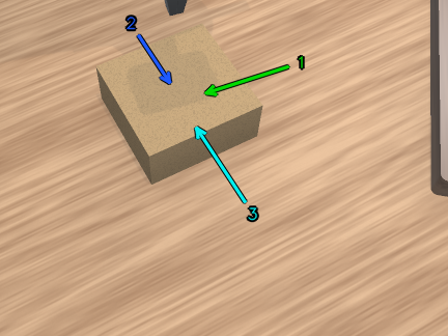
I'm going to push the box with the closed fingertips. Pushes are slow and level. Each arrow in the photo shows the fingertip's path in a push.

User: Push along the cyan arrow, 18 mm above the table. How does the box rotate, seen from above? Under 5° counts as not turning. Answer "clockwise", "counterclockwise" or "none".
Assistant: none
